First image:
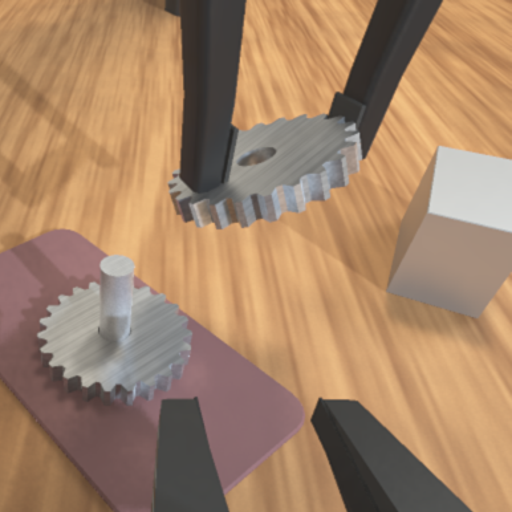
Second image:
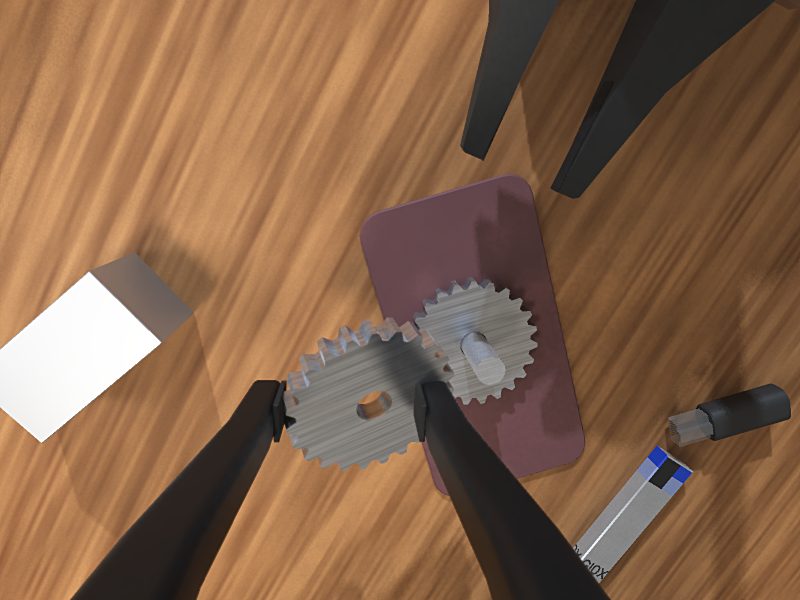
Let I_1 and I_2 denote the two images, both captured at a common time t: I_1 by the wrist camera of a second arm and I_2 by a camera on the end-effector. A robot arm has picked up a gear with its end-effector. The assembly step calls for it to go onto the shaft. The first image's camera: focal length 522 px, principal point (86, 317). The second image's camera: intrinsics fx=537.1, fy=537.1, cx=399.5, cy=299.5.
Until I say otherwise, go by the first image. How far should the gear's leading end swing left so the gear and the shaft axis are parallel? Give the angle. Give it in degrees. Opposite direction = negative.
24
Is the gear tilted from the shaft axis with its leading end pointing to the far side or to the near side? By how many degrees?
5° to the near side
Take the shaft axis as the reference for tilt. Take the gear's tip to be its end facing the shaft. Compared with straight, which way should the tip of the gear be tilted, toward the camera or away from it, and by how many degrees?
Away from the camera, 5°
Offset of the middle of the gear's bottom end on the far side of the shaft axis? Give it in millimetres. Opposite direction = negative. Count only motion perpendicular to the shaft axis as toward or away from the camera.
22
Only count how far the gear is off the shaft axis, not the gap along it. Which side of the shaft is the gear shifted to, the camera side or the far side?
The far side, 22 mm.
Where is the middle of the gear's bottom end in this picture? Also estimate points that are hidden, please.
(261, 180)
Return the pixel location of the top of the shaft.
(117, 265)
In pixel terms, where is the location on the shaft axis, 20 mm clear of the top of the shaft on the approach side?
(119, 209)
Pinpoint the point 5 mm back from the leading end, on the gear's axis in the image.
(258, 164)
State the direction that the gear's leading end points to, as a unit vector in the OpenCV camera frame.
[0.38, 0.76, 0.52]
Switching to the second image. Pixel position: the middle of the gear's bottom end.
(366, 389)
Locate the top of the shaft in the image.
(490, 371)
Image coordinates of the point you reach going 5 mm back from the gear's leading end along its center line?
(371, 400)
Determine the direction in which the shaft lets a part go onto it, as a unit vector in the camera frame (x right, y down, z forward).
[-0.08, -0.25, 0.97]
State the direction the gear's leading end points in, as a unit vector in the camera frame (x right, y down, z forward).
[-0.36, -0.50, 0.79]
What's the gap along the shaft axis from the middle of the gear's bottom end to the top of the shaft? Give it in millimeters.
21 mm
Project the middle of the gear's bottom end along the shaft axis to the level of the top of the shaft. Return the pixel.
(365, 364)
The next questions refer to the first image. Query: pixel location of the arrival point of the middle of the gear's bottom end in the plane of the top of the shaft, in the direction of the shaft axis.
(246, 238)
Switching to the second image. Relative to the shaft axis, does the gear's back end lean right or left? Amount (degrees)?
10° right
